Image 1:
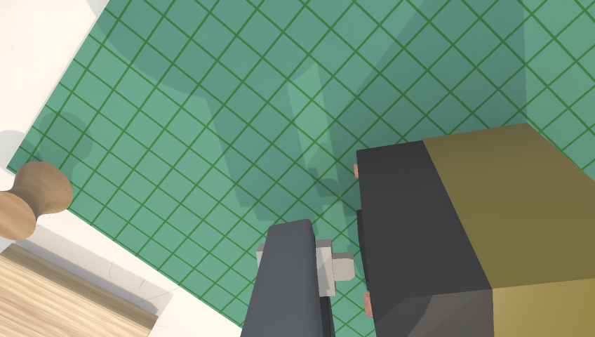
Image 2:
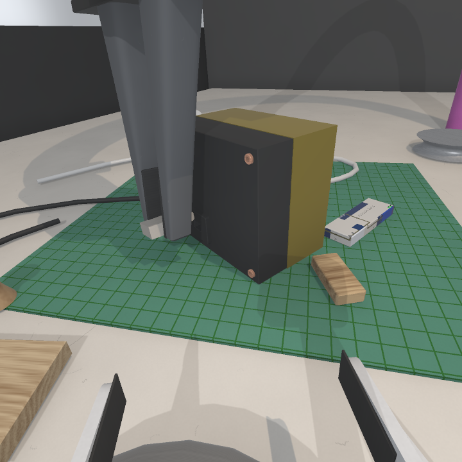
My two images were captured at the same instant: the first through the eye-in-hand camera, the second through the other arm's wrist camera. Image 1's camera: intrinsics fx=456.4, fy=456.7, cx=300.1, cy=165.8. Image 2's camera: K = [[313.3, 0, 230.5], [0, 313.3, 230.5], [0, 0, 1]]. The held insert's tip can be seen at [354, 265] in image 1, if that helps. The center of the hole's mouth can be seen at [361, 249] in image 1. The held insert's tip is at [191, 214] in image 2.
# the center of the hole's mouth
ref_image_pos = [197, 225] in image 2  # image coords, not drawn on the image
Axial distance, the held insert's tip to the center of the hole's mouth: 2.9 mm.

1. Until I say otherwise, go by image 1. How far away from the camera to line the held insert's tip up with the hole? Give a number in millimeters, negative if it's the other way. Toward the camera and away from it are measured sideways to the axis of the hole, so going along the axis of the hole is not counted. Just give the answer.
7.6

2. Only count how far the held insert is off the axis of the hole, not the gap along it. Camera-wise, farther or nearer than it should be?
Nearer

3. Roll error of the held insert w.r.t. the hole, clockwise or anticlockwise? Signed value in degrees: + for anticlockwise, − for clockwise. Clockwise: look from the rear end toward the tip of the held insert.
14

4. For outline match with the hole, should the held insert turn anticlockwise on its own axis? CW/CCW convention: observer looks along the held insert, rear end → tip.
no

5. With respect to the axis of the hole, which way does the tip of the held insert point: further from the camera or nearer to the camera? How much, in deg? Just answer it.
2° further

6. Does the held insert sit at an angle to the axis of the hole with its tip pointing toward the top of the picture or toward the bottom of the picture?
down

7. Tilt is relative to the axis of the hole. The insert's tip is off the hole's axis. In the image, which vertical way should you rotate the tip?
Up

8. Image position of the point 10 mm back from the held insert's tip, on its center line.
[324, 267]

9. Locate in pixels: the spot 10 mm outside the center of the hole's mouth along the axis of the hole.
[333, 253]

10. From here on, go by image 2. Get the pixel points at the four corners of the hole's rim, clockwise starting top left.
[193, 219], [200, 223], [201, 231], [194, 227]

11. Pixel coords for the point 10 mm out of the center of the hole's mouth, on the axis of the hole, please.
[184, 230]

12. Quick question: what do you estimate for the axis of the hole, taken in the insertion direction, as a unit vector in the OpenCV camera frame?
[0.78, -0.36, 0.51]

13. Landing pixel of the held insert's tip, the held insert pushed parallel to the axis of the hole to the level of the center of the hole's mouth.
[195, 213]

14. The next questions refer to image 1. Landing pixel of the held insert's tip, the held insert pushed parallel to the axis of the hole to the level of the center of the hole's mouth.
[362, 264]

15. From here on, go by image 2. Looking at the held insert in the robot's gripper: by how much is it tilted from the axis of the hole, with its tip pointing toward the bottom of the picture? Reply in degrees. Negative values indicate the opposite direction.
2

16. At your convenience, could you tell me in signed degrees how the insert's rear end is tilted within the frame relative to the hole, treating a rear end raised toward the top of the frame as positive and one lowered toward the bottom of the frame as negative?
+2°
